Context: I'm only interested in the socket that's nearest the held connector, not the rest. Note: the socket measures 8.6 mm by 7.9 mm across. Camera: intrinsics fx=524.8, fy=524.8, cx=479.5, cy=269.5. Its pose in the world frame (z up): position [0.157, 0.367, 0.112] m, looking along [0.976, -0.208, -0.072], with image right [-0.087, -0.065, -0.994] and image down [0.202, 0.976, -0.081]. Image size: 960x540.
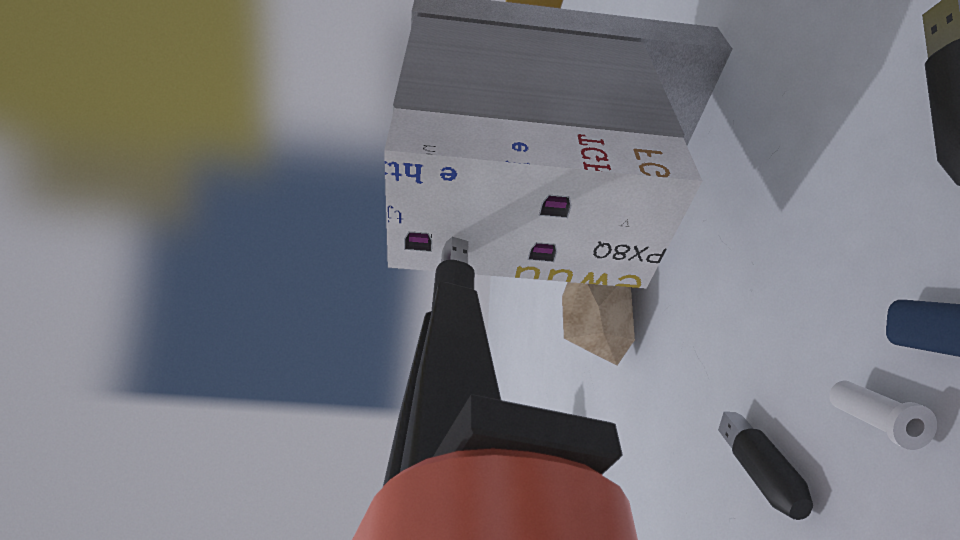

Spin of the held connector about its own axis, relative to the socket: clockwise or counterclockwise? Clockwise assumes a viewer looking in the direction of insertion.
Clockwise
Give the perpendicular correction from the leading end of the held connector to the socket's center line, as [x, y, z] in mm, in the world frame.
[-0.2, -0.1, 12.8]
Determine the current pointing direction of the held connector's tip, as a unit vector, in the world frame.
[0.55, -0.83, -0.01]
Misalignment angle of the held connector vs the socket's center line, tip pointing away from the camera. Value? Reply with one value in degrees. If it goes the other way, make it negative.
+3
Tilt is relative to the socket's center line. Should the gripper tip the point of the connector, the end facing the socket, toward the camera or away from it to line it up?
Toward the camera
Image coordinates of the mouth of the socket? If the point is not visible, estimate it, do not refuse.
(418, 241)
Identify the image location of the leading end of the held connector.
(456, 246)
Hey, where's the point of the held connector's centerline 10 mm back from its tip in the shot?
(455, 267)
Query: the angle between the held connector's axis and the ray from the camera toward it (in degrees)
42
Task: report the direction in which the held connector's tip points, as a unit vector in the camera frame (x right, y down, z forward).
[0.01, -0.70, 0.71]
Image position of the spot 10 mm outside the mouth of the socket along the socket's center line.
(415, 263)
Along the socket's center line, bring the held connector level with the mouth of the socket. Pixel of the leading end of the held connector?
(456, 245)
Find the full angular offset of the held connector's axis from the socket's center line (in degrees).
3
